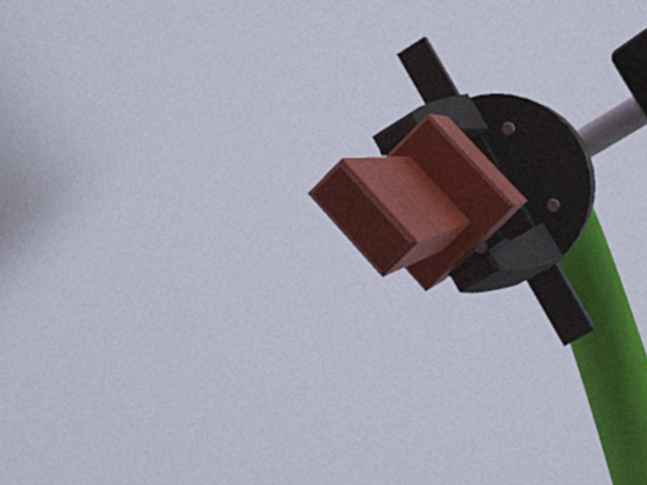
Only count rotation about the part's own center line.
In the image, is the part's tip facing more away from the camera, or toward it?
Toward
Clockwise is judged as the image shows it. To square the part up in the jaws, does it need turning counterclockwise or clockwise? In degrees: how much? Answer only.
13 deg clockwise
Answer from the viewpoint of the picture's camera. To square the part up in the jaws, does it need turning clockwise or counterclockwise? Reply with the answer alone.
Clockwise
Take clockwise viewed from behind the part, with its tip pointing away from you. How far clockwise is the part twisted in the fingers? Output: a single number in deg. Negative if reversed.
13
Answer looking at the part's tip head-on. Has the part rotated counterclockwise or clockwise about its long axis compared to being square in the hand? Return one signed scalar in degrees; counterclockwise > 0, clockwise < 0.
13
